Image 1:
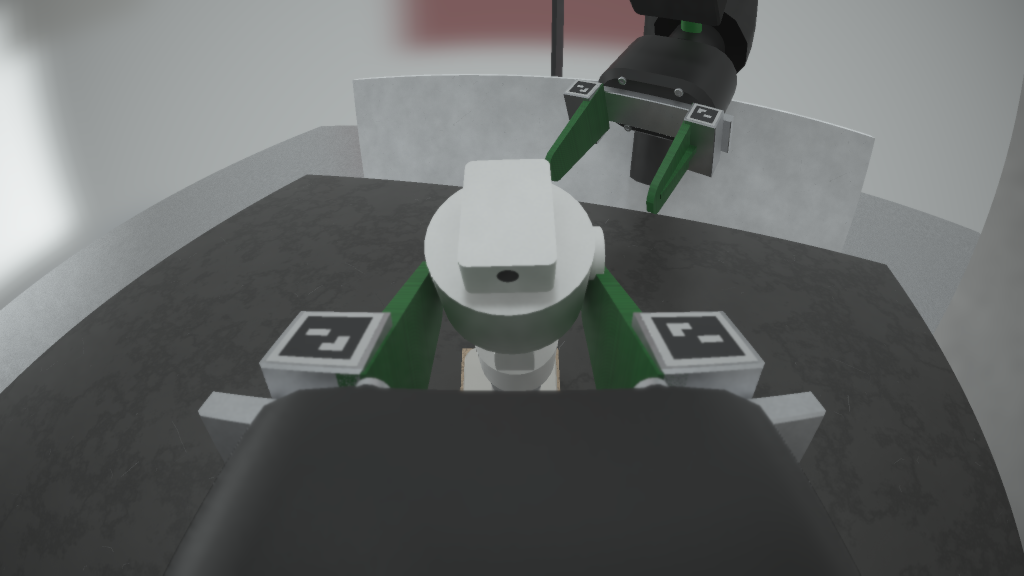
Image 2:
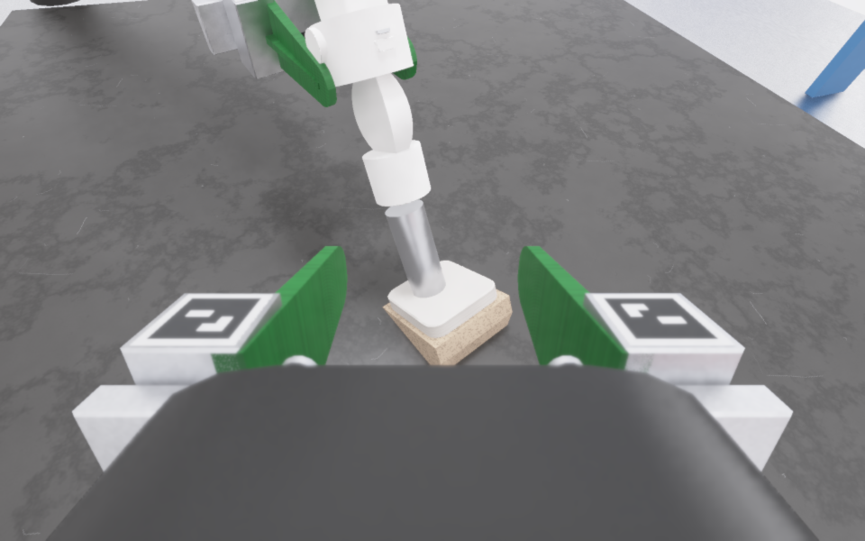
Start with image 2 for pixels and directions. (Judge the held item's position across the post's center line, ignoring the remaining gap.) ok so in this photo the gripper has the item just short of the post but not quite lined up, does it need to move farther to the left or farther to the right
farther to the left
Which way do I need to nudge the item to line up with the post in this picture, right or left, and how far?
Left, 1.8 mm
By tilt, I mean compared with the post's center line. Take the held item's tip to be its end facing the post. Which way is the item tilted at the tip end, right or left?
Left
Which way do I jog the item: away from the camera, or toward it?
away
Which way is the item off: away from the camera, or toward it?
toward
